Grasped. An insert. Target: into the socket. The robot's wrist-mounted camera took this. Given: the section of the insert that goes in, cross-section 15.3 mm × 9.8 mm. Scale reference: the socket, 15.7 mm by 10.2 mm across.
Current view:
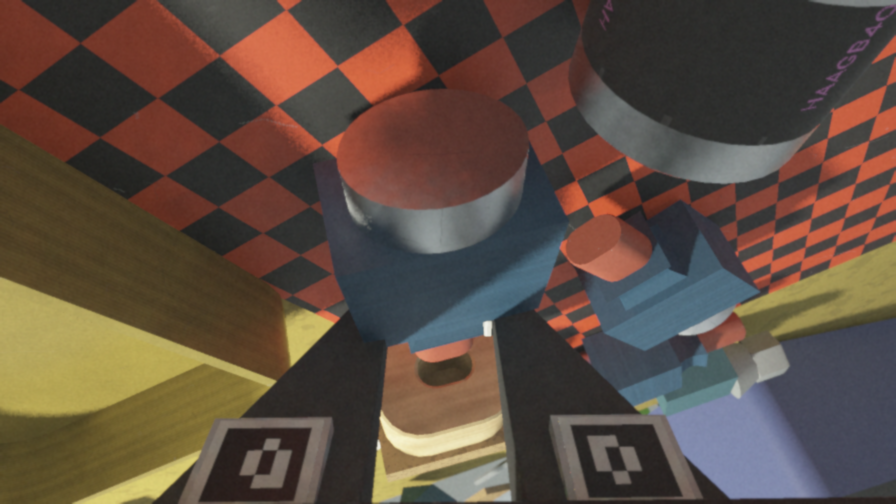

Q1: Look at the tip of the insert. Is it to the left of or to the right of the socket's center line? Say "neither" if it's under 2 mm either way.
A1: neither
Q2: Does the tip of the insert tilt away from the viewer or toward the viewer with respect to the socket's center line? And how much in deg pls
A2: toward, 1 degree
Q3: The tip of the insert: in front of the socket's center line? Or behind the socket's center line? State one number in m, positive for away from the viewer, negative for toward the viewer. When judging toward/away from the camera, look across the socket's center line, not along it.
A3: -0.0020
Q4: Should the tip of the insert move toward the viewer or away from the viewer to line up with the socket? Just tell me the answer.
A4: away
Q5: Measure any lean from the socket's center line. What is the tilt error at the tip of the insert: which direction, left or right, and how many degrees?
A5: Right, 2°
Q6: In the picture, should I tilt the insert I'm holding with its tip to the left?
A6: Yes
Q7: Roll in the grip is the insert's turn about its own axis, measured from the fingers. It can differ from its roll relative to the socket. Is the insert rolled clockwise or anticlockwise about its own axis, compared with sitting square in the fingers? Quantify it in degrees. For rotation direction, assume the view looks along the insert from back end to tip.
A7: anticlockwise, 15 degrees
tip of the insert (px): (443, 341)
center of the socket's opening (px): (444, 365)
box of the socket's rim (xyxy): [417, 346, 472, 385]
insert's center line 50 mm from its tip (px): (437, 219)
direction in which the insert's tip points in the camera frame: [0.02, 0.55, 0.83]
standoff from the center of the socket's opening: 0.0209 m
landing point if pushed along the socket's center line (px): (442, 372)
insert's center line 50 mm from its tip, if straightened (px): (446, 224)
